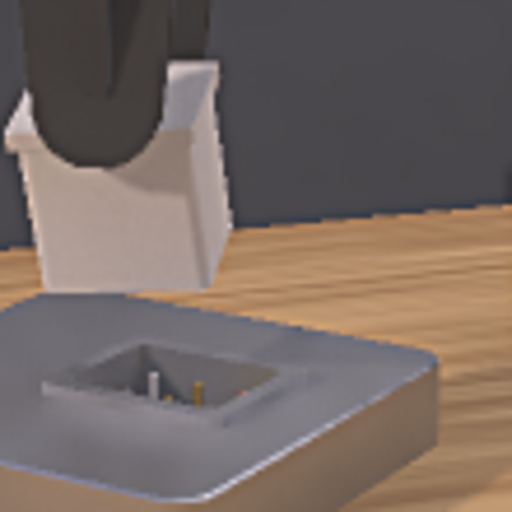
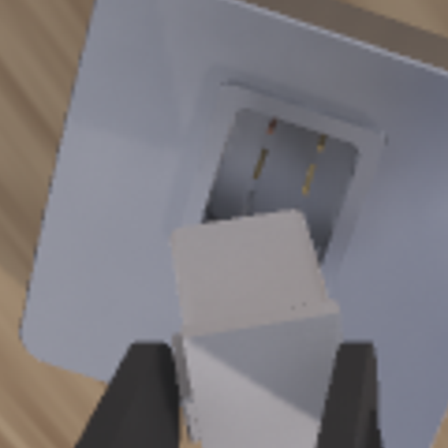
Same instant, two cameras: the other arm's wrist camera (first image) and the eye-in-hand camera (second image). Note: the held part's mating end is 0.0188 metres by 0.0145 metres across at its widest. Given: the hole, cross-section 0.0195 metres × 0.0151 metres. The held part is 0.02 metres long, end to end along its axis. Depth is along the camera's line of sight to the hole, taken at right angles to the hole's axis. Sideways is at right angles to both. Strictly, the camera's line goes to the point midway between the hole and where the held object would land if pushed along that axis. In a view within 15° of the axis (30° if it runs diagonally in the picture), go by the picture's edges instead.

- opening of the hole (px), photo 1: [175, 375]
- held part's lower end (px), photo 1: [139, 258]
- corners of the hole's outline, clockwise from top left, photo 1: [64, 379], [141, 343], [285, 371], [212, 410]
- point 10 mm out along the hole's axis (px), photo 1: [175, 288]
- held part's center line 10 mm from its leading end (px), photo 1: [126, 180]
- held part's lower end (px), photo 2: [245, 289]
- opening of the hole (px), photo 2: [276, 198]
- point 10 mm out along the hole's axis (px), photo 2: [262, 241]
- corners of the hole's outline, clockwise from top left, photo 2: [236, 104], [363, 147], [314, 285], [193, 246]
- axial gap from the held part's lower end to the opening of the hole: 13 mm
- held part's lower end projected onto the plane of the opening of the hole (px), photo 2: [262, 232]
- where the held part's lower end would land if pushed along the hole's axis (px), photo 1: [140, 367]
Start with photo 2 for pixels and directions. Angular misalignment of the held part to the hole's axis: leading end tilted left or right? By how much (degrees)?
17° left
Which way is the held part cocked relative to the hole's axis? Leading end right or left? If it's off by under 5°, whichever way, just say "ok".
left
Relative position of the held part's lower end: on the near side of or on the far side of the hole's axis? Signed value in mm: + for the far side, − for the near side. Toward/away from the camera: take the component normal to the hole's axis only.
5
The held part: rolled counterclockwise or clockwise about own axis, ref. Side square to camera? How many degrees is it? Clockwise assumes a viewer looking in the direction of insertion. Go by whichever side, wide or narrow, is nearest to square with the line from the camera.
4° clockwise
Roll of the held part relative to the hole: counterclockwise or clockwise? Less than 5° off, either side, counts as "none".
counterclockwise
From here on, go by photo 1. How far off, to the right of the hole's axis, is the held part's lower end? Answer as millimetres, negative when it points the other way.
-4
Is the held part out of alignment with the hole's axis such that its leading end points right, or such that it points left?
right
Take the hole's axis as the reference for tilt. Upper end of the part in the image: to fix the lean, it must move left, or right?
right
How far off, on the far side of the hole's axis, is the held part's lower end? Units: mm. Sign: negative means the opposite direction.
3
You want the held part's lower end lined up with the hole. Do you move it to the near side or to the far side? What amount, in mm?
3 mm to the near side
